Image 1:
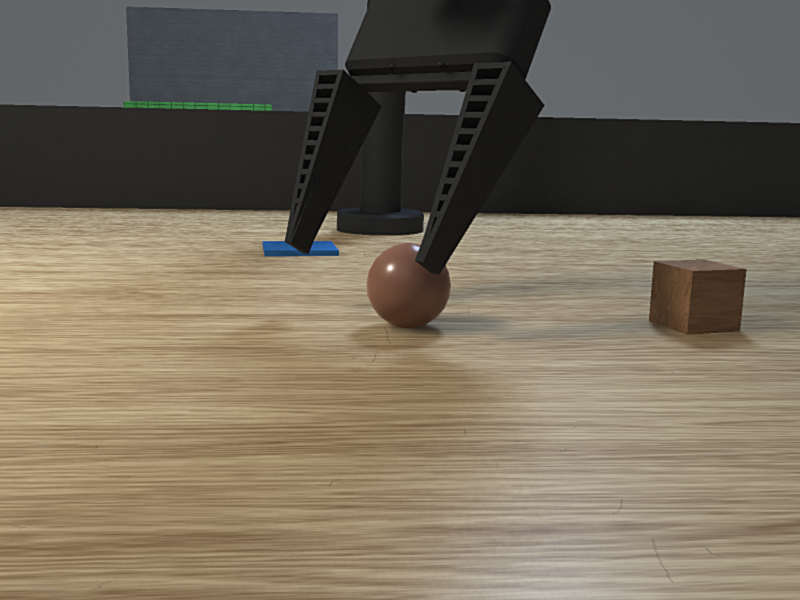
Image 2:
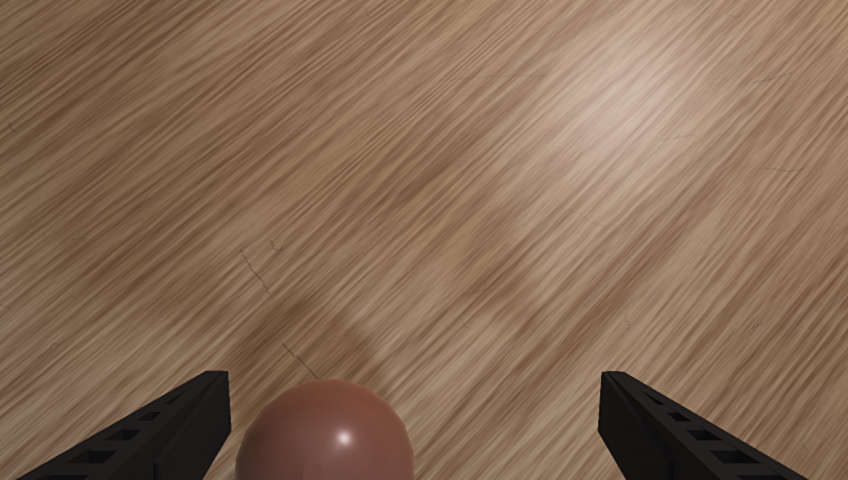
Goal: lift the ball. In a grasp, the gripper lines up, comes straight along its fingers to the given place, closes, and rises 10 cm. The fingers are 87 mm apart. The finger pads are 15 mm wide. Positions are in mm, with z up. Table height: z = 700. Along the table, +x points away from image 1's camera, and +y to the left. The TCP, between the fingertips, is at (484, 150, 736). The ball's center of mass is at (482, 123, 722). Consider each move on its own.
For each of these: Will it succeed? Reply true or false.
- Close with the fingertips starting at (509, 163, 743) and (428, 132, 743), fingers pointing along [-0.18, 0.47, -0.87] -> false
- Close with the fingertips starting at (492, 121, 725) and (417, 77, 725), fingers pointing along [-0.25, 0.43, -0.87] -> false
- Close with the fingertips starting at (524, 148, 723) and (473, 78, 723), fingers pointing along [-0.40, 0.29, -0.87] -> false
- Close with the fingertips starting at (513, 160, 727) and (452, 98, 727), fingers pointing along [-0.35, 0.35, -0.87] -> true
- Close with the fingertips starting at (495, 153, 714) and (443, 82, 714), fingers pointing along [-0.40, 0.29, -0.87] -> true
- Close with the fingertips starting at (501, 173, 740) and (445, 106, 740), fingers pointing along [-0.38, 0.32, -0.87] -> false
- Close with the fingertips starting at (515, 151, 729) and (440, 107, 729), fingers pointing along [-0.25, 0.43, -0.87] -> true
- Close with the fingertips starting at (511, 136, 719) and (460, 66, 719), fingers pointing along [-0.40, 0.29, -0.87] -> false
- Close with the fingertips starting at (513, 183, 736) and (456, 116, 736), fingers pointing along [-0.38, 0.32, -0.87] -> false
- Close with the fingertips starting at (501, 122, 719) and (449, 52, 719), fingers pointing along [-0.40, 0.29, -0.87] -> false
